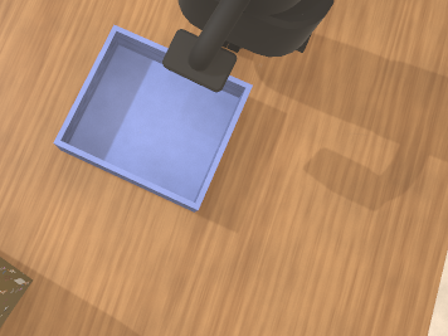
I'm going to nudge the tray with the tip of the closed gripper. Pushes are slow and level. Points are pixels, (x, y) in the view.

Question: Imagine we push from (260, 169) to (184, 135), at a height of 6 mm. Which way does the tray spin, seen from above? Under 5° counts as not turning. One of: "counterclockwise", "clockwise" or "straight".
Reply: straight
